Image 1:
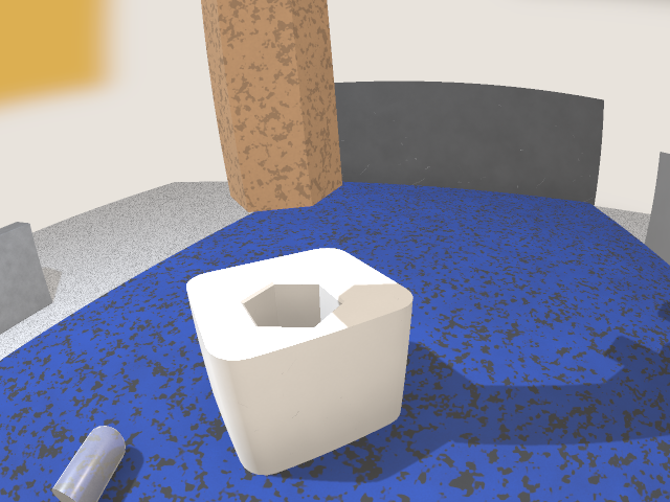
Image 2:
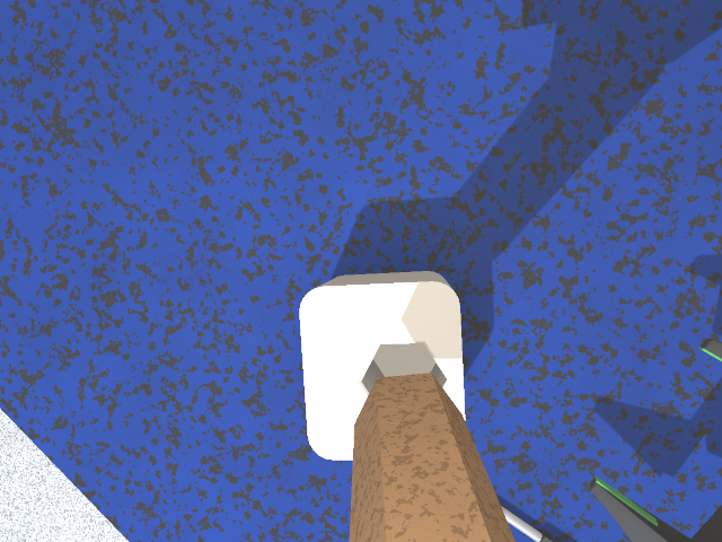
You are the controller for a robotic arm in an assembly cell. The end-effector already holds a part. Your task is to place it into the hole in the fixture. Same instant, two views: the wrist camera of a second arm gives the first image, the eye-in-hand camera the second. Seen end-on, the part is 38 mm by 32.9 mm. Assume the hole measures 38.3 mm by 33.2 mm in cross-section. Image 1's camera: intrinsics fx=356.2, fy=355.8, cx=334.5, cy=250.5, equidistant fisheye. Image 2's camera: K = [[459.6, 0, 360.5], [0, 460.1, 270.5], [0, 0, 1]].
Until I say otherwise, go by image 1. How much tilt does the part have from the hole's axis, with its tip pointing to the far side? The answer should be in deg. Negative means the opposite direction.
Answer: 8
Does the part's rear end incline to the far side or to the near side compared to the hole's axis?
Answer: Near side
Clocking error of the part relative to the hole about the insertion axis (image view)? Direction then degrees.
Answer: CCW 2 deg
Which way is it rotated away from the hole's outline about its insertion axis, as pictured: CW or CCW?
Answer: CCW
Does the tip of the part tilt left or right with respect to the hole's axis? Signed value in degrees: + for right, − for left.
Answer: 4
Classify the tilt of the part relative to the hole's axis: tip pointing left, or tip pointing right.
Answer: Right
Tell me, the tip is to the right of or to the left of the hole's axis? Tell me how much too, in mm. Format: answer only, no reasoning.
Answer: Right, 0.8 mm
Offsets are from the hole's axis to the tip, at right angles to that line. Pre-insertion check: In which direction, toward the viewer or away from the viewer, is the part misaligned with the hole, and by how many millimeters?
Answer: Toward the viewer, 2.3 mm
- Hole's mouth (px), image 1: (291, 301)
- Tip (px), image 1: (285, 190)
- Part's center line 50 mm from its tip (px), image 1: (266, 37)
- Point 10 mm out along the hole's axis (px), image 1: (289, 278)
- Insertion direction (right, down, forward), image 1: [0.02, 0.93, 0.36]
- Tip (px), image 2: (408, 419)
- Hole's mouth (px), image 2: (403, 381)
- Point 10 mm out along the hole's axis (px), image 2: (403, 388)
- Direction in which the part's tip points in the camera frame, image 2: [0.01, -0.18, 0.98]
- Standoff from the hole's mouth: 43.2 mm
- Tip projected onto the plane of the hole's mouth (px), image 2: (409, 381)
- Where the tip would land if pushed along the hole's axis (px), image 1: (293, 304)
